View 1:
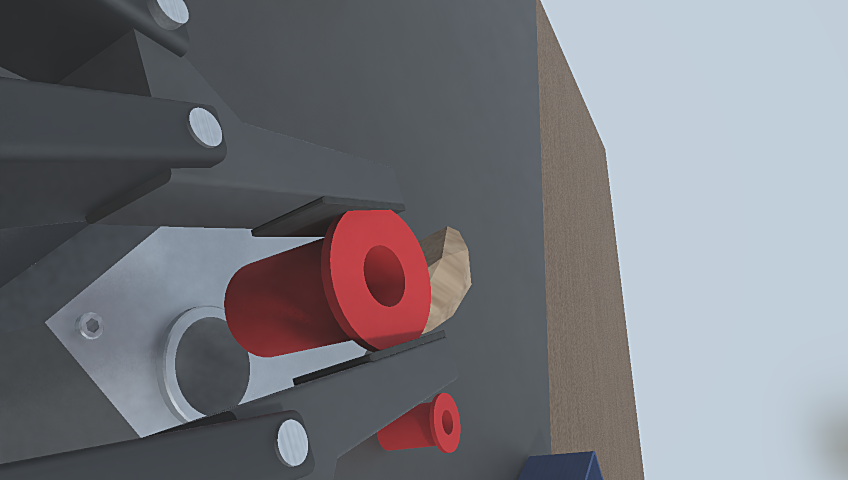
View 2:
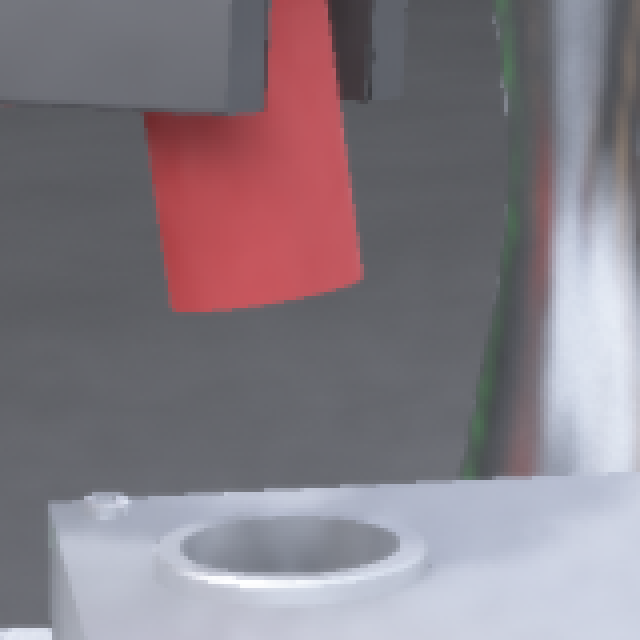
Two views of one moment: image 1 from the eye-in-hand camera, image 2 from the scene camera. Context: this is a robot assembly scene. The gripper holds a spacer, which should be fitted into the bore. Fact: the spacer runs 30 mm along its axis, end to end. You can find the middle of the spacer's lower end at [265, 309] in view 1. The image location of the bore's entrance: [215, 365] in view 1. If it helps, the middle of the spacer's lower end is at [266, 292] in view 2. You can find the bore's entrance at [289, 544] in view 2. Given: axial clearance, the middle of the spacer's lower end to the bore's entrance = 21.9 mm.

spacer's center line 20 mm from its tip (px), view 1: [339, 288]
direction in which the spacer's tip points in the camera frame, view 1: [-0.79, 0.24, 0.57]
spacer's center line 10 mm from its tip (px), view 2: [251, 187]
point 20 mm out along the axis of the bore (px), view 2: [289, 336]
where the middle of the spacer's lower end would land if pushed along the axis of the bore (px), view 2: [267, 515]
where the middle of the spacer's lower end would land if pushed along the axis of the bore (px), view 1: [184, 328]
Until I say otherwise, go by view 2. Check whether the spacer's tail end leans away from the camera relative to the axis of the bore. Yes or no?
yes
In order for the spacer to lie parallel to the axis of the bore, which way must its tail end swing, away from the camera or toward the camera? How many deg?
4.8° toward
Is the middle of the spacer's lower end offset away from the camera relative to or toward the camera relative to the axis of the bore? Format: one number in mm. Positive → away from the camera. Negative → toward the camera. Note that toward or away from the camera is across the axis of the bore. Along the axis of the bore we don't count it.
11
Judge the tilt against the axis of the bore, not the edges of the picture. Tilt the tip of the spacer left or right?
Left
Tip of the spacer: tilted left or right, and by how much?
Right by 7.7°
